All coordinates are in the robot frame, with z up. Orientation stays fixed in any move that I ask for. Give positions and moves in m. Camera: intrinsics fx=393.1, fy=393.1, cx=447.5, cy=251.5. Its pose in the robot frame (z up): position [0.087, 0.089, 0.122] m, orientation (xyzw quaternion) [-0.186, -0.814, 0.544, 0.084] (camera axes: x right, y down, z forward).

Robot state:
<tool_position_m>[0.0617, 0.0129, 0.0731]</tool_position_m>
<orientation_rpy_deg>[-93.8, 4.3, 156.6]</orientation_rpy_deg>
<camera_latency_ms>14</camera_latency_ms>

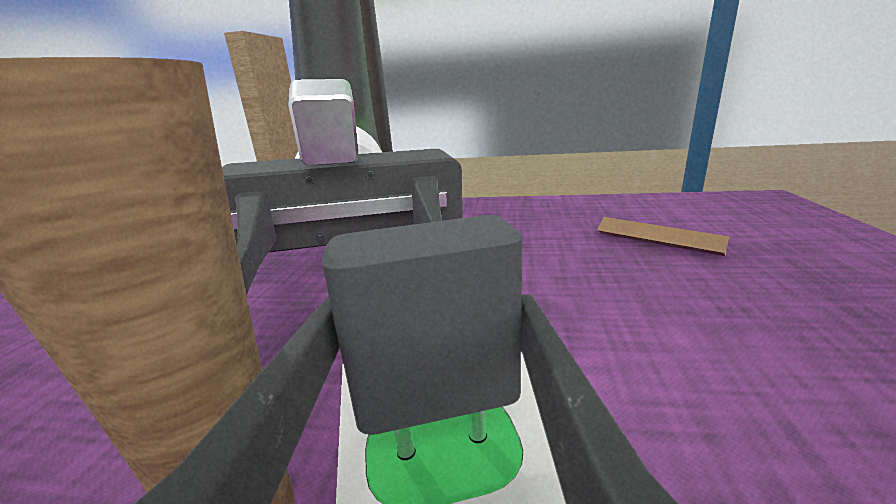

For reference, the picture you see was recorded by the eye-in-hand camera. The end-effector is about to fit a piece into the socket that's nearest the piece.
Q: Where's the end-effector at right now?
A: [0.0617, 0.0129, 0.0731]
